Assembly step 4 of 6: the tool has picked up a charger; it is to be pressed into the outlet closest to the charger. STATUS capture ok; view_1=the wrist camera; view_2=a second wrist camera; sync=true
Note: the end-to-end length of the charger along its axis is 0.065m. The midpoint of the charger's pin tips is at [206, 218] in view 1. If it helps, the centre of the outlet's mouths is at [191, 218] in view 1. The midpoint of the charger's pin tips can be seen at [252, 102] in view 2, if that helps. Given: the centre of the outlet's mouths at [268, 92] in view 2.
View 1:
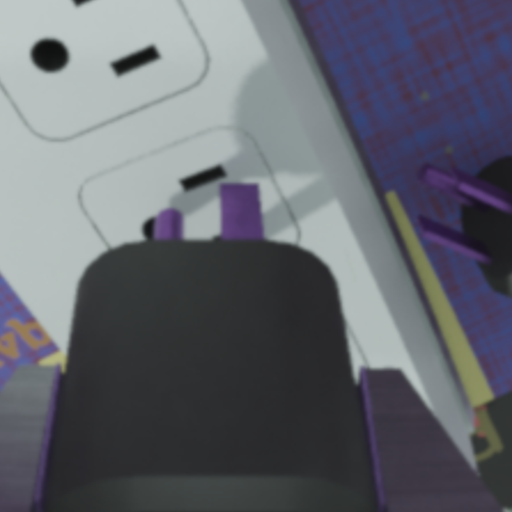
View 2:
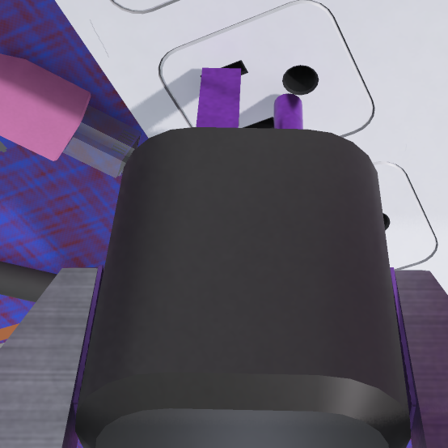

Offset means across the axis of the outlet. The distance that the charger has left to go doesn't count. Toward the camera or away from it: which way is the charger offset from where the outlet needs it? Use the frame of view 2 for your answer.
Away
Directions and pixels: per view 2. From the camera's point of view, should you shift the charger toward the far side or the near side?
The near side
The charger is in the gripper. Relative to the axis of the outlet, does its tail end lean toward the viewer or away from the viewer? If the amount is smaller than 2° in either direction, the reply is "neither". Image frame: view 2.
neither
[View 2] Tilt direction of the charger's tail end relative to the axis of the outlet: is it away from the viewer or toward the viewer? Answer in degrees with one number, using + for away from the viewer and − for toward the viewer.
+1
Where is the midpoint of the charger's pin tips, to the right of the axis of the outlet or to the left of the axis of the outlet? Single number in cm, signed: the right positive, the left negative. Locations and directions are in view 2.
-0.26
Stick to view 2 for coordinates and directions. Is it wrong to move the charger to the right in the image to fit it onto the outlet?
No
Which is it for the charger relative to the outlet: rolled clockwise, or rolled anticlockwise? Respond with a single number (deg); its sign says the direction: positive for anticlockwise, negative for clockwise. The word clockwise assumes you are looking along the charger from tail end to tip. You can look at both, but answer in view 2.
-25
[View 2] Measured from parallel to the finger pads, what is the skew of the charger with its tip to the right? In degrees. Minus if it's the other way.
+1
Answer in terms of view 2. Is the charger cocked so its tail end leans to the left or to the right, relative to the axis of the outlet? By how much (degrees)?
1° left
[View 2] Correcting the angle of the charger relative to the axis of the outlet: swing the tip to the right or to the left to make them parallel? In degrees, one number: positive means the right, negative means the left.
-1
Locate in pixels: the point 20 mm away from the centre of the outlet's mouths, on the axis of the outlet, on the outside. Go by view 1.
[188, 298]
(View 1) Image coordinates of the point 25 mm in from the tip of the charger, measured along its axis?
[207, 320]
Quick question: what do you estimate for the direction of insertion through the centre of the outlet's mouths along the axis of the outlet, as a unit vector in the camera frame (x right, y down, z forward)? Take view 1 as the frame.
[-0.01, -0.62, 0.78]
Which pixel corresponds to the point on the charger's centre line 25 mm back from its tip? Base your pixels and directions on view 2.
[249, 206]
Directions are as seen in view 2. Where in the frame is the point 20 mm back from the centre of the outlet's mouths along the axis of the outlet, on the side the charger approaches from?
[269, 169]
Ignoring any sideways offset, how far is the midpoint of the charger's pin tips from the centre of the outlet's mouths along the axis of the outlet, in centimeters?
0.14 cm
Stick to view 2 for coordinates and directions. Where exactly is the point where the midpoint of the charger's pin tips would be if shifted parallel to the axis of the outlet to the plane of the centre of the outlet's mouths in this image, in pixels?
[253, 97]
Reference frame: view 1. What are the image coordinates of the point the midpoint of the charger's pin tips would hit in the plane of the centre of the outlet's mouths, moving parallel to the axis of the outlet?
[206, 212]
